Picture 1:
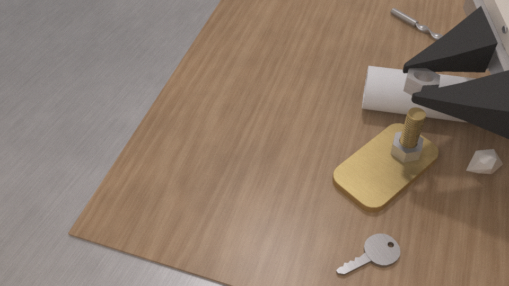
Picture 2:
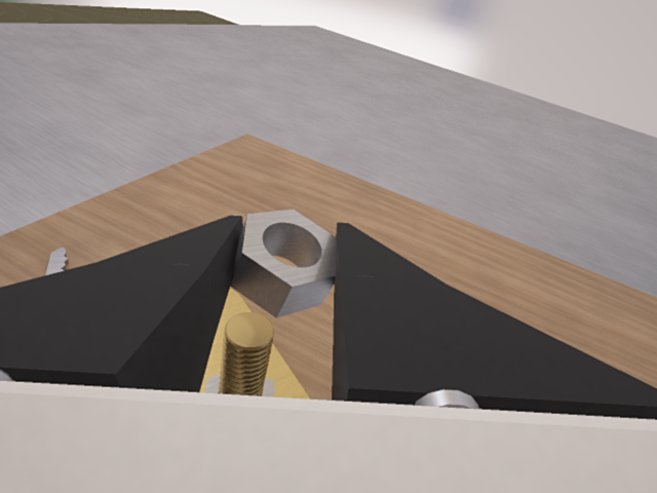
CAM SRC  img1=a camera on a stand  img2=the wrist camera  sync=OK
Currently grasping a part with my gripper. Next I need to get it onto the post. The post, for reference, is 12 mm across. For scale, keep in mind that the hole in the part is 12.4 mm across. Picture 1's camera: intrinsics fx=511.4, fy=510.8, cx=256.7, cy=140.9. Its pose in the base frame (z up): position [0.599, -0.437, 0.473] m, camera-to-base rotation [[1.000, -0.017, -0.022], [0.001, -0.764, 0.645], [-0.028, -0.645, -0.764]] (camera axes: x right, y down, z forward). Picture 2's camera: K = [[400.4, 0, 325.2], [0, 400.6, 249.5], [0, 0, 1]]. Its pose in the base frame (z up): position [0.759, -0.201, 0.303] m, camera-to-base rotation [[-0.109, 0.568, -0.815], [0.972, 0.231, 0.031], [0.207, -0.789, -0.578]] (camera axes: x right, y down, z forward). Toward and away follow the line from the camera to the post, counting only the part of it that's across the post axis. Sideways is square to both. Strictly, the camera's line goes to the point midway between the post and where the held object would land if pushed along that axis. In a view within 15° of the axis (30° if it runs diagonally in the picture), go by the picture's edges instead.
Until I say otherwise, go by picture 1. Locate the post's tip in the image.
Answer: (417, 113)

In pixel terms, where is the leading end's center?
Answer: (419, 90)

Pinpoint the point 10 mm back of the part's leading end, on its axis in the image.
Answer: (423, 76)

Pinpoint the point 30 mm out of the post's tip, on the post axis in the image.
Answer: (427, 79)

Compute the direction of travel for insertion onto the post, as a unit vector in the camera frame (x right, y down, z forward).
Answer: [0.03, 0.64, 0.76]

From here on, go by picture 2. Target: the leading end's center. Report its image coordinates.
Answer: (277, 276)

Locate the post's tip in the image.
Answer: (249, 328)

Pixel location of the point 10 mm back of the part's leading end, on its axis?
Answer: (292, 244)

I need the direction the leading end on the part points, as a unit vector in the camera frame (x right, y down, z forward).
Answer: [-0.37, 0.68, 0.63]

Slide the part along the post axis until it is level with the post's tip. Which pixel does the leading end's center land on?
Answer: (268, 329)

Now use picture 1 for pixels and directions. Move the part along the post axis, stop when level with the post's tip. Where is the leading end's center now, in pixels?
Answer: (413, 108)

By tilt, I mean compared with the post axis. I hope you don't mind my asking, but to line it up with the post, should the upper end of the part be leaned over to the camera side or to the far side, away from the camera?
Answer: Camera side

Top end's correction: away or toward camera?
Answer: toward

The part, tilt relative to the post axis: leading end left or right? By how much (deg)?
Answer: Left, 1°

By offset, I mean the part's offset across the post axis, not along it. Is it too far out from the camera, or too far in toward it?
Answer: Too far out from the camera, 3.4 mm.

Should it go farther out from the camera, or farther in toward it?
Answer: Farther in toward the camera, 3.4 mm.

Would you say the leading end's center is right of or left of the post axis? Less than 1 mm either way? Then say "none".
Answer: Left

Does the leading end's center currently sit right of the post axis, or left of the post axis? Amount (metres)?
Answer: Left, 0.0027 m
